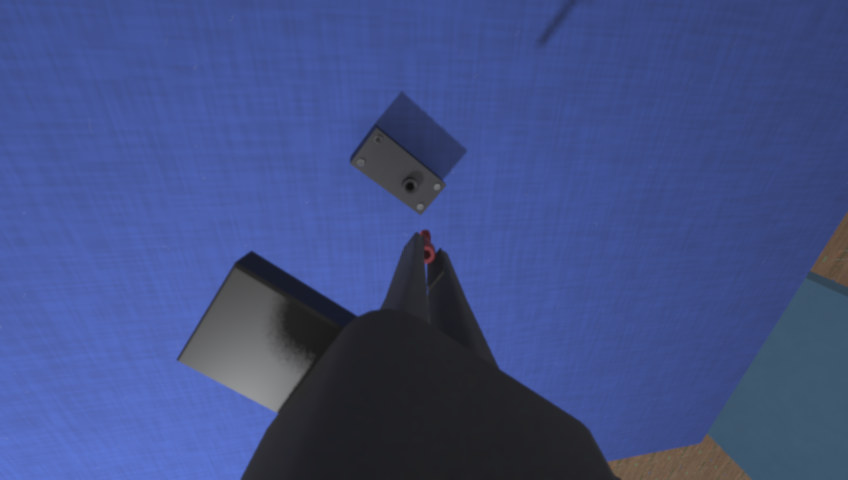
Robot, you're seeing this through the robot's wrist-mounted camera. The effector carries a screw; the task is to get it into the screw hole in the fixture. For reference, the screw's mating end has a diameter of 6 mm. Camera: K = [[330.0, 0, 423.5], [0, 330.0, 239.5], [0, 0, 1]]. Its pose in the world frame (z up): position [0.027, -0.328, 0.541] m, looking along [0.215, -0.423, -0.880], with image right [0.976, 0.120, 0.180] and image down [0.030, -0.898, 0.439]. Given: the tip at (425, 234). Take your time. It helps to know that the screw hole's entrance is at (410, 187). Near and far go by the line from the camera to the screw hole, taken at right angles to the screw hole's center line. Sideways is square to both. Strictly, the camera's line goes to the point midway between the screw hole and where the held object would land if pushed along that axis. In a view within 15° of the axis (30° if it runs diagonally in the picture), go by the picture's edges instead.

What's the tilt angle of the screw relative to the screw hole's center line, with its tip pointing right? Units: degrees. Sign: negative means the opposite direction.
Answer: 6
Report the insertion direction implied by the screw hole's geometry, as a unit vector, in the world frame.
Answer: [0.00, 0.00, -1.00]
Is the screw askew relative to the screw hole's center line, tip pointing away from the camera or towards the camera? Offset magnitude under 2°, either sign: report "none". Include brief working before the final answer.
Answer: Tip at (425, 234)
30 mm back along its center line: (425, 254)
If it were straight, that would be at (437, 261)
The difference has a component of 10.8 px towards the camera
At about 1.85 px/mm, that's 10.8 / 1.85 = 5.8 mm
Its back end leans asin(5.8 / 30) = 11° that way, so its tip points away from the camera
So: away
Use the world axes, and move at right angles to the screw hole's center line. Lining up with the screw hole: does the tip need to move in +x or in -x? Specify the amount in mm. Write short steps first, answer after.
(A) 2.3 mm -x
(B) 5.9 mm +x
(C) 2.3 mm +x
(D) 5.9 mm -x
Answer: Move right ≈ 4.2 mm, along [0.87, 0.49, 0.00]
Move away from the camera ≈ -2.7 mm, along [0.49, -0.87, 0.00]
x: 4.2 × 0.87 + -2.7 × 0.49 = 2.3 mm
So: C
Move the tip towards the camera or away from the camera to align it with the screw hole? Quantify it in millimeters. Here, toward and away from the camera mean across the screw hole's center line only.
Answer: 2.7 mm towards
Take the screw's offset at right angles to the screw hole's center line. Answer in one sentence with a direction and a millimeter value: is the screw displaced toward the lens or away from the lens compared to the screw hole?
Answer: It is displaced 2.7 mm away from the lens.
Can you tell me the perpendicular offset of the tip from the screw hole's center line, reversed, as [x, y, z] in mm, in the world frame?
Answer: [2.3, 4.4, 0.0]
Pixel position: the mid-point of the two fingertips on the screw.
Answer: (425, 250)
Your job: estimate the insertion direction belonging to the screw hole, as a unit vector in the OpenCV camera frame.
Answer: [-0.18, -0.44, 0.88]
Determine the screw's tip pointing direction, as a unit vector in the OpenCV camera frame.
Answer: [0.00, -0.32, 0.95]
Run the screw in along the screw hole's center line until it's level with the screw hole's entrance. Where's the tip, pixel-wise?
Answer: (407, 192)
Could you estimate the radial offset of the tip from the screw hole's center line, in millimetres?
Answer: 5.0
